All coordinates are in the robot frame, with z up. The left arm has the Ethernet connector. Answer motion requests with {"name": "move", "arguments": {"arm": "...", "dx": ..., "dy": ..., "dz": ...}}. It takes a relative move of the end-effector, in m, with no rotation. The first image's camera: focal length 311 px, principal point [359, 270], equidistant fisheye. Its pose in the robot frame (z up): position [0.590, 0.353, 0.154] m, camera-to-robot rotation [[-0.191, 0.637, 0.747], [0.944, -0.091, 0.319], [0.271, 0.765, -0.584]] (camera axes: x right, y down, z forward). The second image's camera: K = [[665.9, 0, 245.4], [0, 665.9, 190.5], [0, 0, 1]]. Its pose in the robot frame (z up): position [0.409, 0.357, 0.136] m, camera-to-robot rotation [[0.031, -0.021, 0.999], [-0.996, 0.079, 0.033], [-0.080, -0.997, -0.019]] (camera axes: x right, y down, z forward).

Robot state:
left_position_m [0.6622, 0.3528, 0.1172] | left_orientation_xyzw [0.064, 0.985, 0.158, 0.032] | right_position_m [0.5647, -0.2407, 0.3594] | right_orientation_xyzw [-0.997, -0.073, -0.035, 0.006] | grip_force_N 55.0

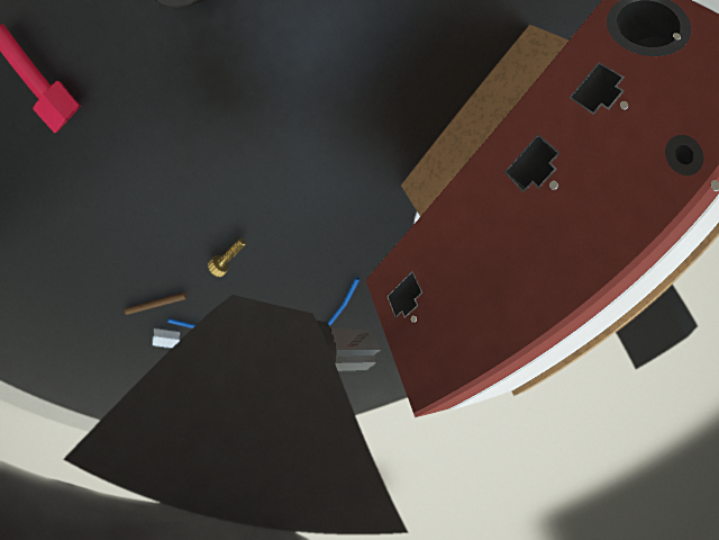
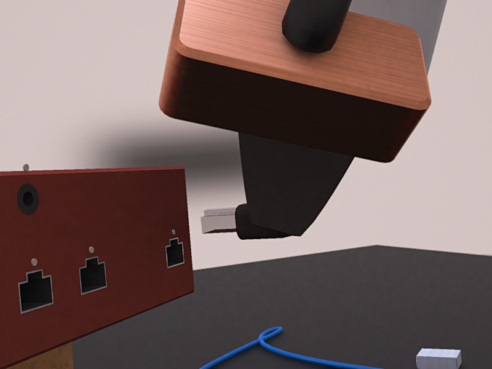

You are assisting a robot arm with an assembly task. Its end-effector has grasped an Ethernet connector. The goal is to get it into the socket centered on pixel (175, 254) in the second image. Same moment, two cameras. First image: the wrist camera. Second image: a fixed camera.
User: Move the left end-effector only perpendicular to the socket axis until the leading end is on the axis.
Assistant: {"name": "move", "arguments": {"arm": "left", "dx": -0.0145, "dy": 0.0056, "dz": -0.0102}}
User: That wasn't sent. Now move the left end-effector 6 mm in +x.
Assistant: {"name": "move", "arguments": {"arm": "left", "dx": 0.0060, "dy": 0.0000, "dz": 0.0000}}
